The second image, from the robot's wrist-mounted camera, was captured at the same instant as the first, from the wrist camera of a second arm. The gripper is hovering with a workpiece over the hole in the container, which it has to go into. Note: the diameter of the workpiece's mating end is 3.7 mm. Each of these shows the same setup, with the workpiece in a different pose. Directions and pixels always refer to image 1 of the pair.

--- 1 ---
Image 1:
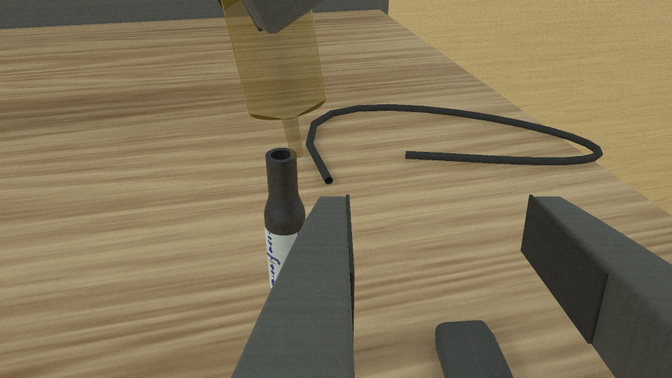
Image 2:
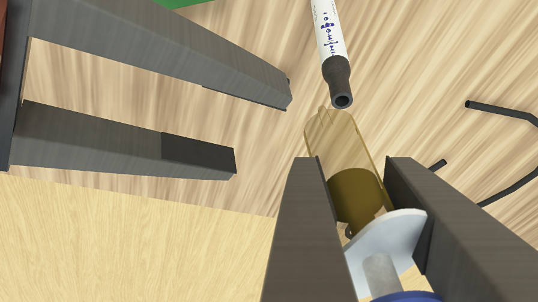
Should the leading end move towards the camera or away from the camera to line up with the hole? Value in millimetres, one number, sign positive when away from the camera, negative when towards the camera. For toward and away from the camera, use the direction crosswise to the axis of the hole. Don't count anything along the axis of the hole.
+6.5

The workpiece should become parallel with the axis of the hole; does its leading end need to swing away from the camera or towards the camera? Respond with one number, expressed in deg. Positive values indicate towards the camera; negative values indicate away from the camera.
-3

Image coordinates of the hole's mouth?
(281, 154)

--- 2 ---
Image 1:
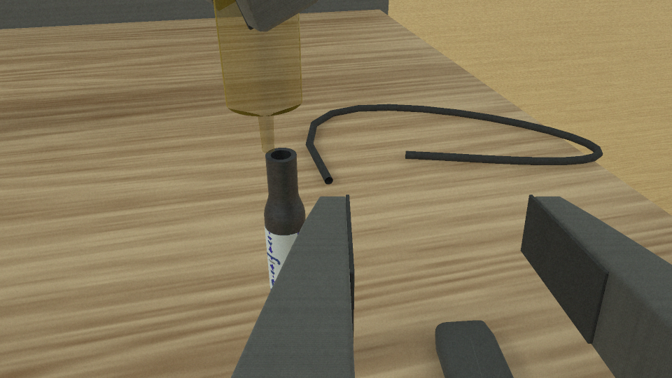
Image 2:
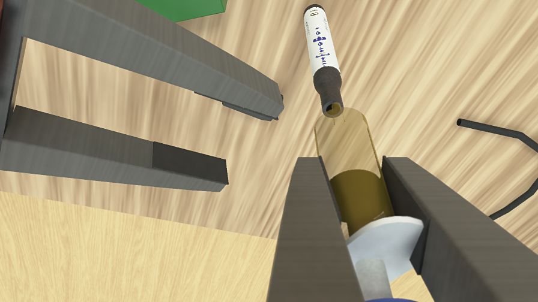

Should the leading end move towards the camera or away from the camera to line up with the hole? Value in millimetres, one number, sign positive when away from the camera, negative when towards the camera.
+0.8

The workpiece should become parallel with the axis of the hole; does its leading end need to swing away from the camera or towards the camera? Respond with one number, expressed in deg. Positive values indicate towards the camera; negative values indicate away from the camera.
0

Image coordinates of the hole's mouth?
(281, 154)

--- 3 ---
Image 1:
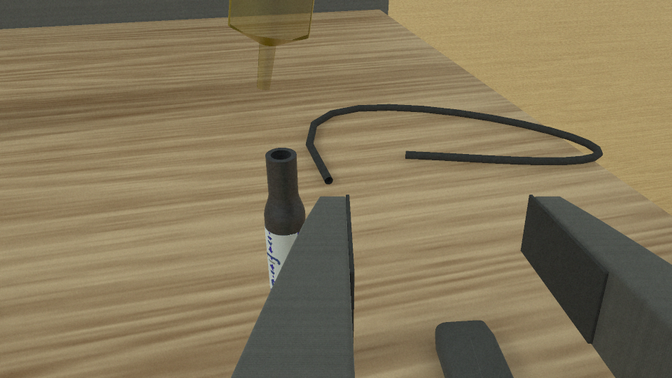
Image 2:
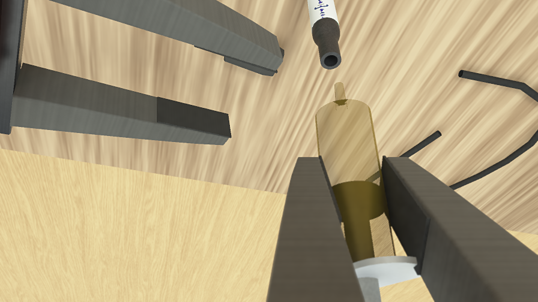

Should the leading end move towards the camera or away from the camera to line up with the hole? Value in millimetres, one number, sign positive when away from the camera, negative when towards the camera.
+0.8

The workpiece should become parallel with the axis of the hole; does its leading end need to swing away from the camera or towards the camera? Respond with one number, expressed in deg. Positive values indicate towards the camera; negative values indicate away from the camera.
-4

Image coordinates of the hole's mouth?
(281, 154)
